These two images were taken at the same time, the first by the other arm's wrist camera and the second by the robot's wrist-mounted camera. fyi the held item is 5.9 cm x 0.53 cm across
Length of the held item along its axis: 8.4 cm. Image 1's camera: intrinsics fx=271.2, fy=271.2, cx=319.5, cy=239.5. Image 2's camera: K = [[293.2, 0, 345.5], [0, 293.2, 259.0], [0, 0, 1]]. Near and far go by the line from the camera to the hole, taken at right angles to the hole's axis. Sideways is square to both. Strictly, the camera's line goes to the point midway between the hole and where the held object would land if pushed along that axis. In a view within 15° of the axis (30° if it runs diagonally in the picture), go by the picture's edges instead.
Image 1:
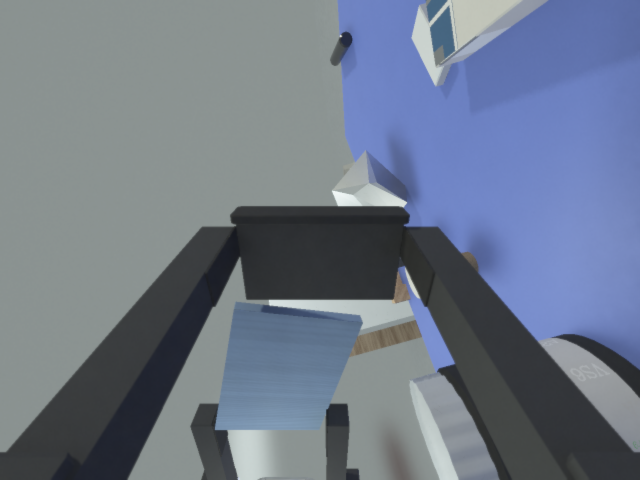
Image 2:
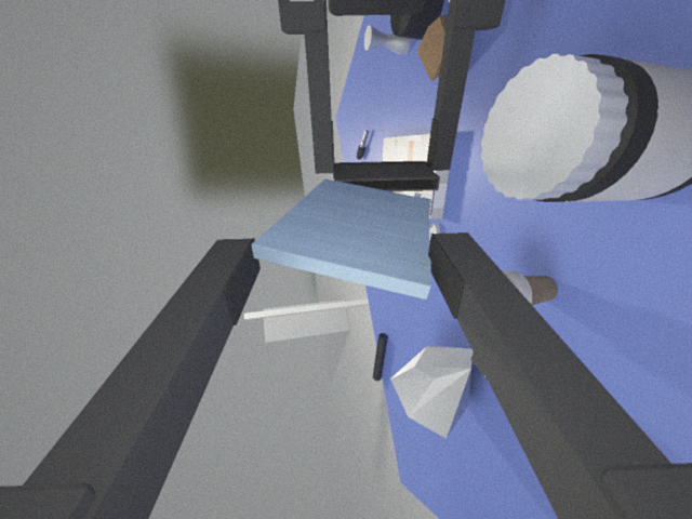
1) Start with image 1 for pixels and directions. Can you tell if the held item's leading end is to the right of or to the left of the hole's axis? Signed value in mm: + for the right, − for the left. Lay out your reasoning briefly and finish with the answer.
Leading end at [301, 312], hole at [319, 294]
Gap along the axis ≈ 10.7 mm
Pushed straight in, it lands at [301, 292]
Its miss has a component of 18.9 px to the left
Scale that way ≈ 2.3 px/mm
Offset = 18.9 / 2.3 = 8.2 mm
Answer: -8.2
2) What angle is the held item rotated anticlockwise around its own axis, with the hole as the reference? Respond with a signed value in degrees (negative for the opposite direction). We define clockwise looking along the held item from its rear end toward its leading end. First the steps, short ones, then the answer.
Across its leading end, its midline runs from [234, 305] to [361, 318]
Matched to the hole, that would run from [236, 298] to [363, 324]
So it's rolled about 8° clockwise
Answer: -8
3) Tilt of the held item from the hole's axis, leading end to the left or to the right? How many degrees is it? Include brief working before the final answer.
Leading end at [301, 312]
50 mm back along its center line: [280, 386]
If it were straight, that would be at [304, 387]
The difference has a component of 23.7 px to the left
At about 1.9 px/mm, that's 23.7 / 1.9 = 12.5 mm
Its rear end leans asin(12.5 / 50) = 14° that way, so its leading end points to the right
Answer: Right, 14 degrees
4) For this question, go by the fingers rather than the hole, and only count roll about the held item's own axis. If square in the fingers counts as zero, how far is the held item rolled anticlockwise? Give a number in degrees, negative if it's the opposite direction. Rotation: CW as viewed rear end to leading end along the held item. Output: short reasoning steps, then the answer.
Across its leading end, its midline runs from [234, 305] to [361, 318]
Square in the fingers, that would run from [236, 298] to [363, 325]
So it's rolled about 8° clockwise
Answer: -8
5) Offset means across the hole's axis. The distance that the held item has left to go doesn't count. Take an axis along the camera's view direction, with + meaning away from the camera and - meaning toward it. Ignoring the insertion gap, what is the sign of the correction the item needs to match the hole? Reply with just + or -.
-
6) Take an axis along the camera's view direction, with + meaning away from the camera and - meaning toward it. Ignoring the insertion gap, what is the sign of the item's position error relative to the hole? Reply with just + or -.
+
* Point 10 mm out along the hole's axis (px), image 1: [319, 312]
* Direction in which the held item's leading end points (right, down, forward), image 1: [0.25, -0.88, -0.40]
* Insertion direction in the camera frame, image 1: [0.00, -0.91, -0.42]
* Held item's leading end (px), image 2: [374, 193]
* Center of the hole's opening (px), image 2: [387, 185]
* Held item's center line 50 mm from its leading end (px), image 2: [357, 229]
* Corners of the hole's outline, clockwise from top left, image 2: [336, 181], [437, 179], [436, 188], [336, 191]
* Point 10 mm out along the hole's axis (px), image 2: [389, 190]
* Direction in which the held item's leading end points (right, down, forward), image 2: [0.23, -0.49, 0.84]
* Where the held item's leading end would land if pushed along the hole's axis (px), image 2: [372, 187]
